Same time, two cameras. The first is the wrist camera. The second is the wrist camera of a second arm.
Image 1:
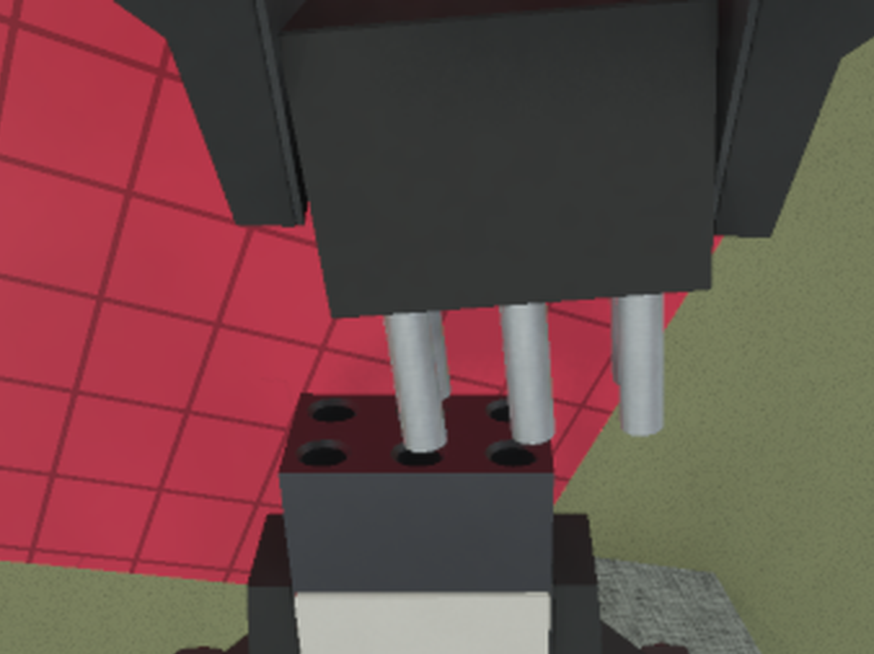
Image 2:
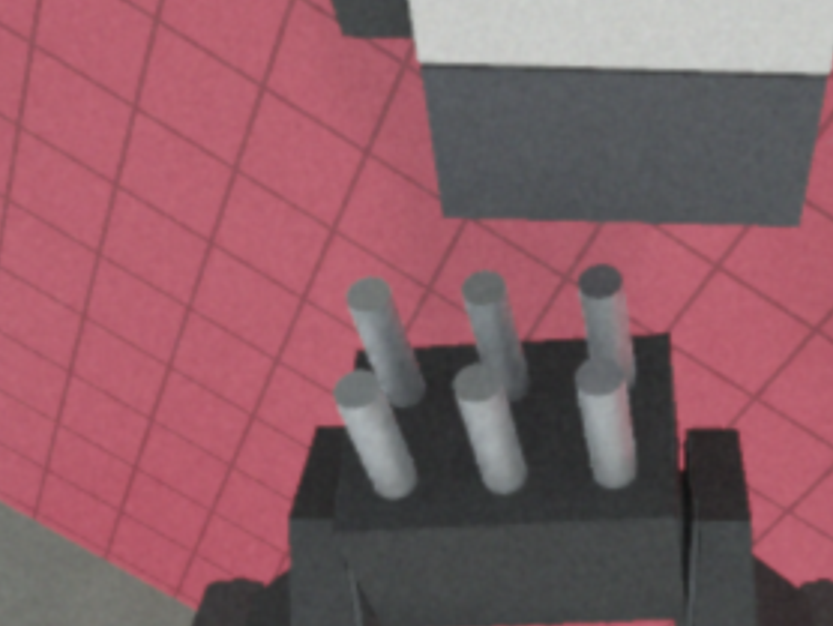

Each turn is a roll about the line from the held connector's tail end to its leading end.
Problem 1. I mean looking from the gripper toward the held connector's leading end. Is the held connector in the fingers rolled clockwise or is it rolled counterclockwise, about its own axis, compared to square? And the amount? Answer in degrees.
0°

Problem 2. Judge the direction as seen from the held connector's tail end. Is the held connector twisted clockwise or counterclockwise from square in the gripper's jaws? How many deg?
0°
